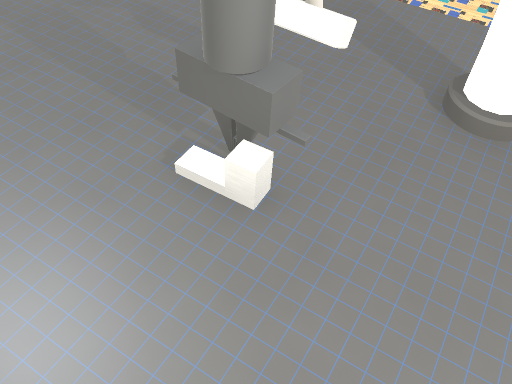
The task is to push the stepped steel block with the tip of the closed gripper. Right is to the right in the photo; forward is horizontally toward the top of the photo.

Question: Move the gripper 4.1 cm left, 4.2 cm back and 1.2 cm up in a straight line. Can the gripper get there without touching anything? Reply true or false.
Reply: false
